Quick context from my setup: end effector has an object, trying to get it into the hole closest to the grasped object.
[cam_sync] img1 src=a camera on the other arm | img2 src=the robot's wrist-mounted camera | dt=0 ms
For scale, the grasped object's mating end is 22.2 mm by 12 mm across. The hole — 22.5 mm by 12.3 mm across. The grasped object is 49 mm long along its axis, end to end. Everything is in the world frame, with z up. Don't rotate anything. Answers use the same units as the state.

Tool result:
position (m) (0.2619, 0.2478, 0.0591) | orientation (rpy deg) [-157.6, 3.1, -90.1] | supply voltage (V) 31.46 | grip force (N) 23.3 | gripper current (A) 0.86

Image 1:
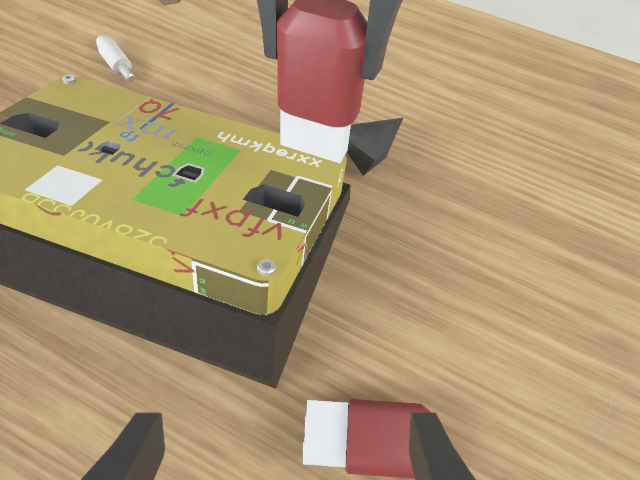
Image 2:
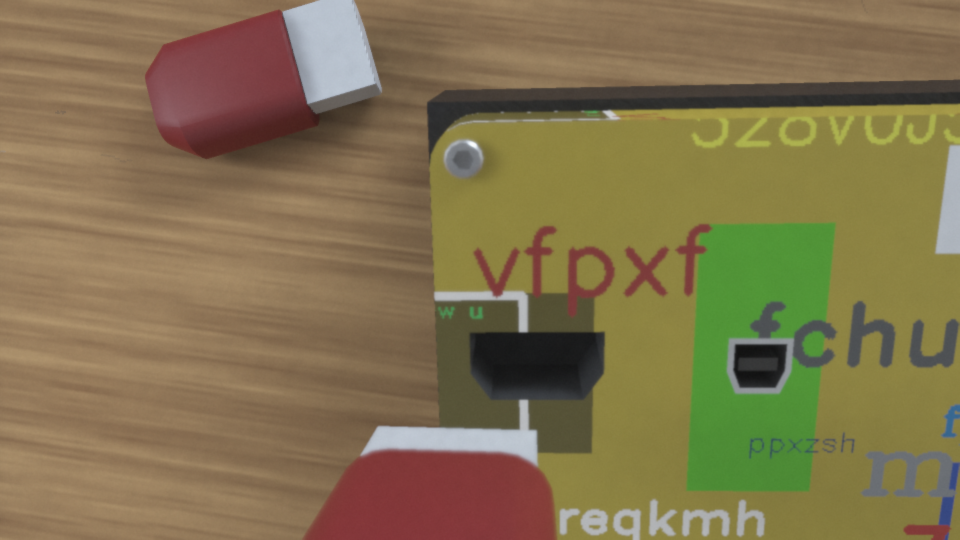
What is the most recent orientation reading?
[-157.6, 3.1, -90.1]
